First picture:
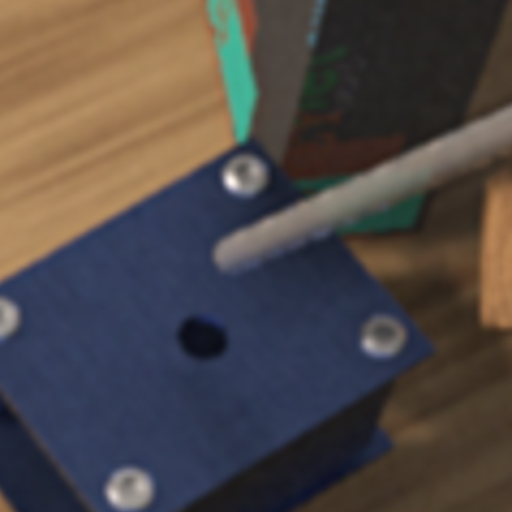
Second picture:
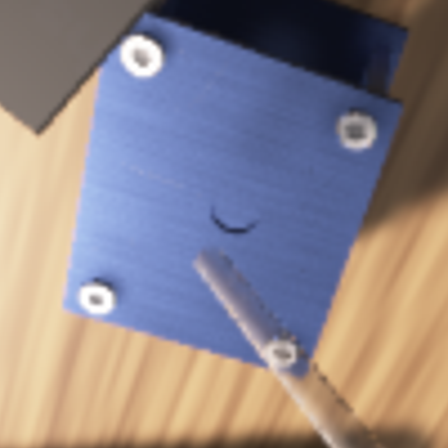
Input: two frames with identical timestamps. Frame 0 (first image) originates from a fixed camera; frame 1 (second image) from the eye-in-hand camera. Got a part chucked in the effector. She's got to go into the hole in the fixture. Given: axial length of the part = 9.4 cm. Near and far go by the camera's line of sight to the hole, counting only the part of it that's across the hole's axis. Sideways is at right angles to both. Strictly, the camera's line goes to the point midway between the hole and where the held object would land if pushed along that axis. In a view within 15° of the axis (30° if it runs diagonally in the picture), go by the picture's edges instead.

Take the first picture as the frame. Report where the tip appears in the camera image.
(229, 256)

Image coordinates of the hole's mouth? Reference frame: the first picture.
(203, 337)

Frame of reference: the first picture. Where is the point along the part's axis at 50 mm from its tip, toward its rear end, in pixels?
(466, 150)

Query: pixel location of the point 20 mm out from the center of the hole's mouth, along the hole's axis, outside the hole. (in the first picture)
(221, 264)

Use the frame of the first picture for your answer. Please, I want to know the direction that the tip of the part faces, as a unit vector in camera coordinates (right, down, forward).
[-0.43, 0.17, 0.89]

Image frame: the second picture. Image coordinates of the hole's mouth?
(233, 213)

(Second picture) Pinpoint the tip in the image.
(211, 262)

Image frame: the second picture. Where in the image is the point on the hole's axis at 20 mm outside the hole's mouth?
(212, 281)

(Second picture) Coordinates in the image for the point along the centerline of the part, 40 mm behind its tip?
(321, 402)

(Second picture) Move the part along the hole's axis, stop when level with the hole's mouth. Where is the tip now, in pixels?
(231, 199)

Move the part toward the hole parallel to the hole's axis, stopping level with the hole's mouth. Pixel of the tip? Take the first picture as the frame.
(212, 325)

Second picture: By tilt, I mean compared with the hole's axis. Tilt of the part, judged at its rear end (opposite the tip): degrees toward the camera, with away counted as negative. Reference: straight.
15.3°

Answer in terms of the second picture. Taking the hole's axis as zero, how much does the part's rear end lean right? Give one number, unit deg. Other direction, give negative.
24.8

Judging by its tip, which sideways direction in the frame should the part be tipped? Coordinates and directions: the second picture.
Right

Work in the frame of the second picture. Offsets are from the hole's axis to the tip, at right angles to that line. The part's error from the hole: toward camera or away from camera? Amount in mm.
Toward camera, 2.2 mm.

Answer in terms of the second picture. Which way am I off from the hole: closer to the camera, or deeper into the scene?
Closer to the camera.
